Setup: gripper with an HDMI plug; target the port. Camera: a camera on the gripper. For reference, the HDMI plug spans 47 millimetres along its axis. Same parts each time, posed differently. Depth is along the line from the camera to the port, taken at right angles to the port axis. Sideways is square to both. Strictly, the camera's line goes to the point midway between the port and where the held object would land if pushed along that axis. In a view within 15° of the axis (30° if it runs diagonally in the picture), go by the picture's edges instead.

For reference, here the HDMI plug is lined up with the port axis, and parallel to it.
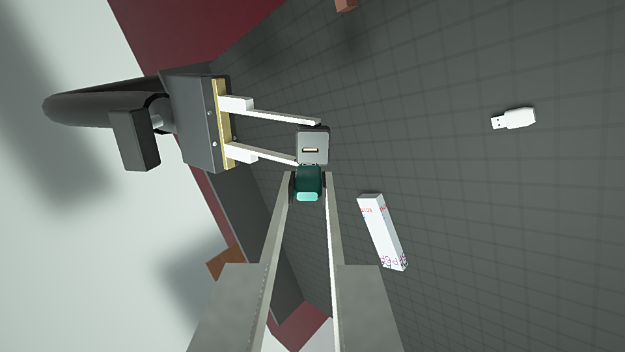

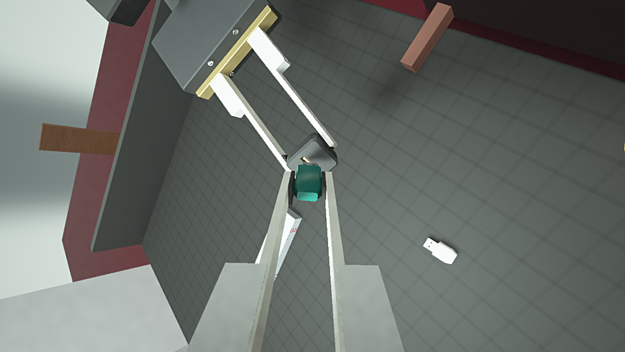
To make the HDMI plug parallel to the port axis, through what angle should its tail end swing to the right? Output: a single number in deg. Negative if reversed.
1
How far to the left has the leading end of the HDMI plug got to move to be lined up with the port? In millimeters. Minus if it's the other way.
0
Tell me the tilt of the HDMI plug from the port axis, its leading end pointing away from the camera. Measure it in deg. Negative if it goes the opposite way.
3
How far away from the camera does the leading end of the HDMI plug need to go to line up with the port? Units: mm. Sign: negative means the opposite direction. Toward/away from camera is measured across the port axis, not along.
3

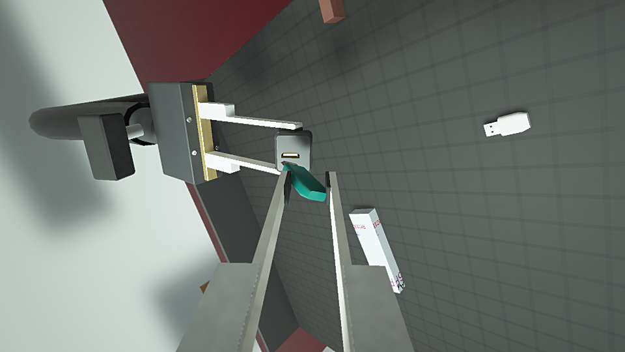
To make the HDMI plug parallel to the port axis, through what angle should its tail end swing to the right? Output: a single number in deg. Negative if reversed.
-26
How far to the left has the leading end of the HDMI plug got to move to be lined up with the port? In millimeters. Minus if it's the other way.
1
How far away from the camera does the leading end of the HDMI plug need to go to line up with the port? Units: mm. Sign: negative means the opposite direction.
-1

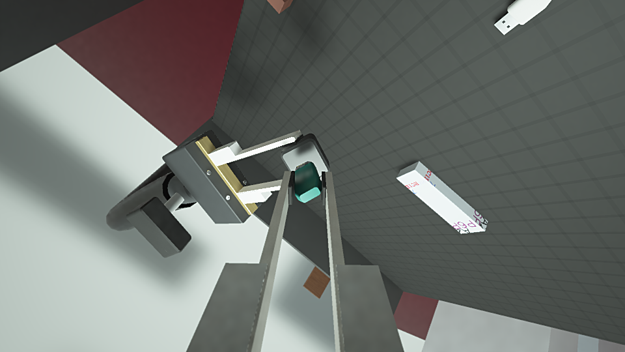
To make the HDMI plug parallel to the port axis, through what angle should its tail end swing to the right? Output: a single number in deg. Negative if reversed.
-6
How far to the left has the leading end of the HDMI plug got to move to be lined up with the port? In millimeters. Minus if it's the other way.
0
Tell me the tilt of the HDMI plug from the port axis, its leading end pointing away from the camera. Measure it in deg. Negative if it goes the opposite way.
4
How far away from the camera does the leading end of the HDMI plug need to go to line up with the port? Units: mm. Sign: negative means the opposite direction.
5

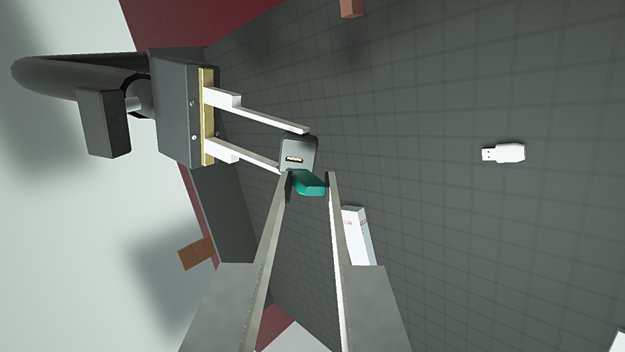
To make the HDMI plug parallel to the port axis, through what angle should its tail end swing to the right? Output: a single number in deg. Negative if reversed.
-17
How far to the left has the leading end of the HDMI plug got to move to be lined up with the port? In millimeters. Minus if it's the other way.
1
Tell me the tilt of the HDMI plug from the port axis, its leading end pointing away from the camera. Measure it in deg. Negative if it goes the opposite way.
12
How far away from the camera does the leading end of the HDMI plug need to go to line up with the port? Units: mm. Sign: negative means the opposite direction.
-1

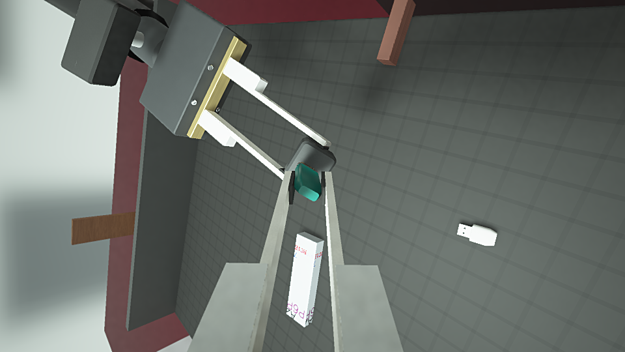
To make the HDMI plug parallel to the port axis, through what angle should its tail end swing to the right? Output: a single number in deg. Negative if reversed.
0
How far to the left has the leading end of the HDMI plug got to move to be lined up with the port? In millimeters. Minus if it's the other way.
0
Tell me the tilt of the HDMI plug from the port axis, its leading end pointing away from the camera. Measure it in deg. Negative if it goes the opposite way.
0
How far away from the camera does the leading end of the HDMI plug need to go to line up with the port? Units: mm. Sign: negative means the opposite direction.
0

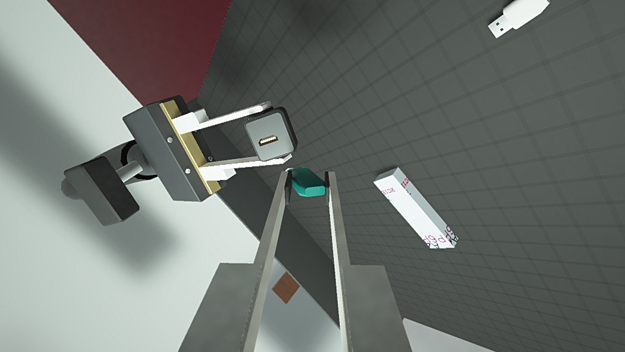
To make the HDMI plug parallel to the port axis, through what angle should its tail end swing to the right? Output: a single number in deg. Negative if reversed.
-15
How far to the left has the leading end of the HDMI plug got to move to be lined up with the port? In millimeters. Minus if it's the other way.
26
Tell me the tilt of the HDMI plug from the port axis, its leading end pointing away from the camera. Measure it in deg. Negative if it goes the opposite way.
14
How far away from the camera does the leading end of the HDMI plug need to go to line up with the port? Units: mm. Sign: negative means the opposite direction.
-13

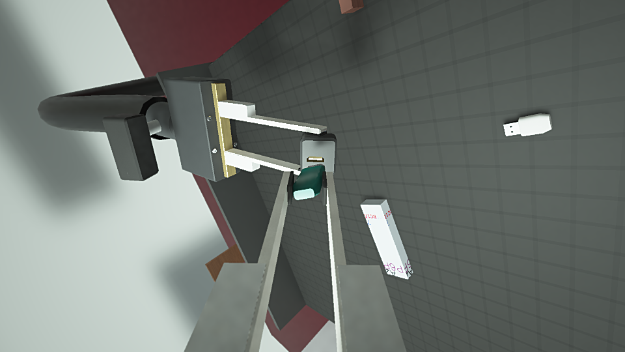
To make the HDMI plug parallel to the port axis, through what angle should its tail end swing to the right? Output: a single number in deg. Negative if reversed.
8
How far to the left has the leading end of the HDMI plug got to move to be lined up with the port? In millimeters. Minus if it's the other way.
0
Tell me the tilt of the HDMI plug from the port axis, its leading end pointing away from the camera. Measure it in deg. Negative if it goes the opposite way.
4
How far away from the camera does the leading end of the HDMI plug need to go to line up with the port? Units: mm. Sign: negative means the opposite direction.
2
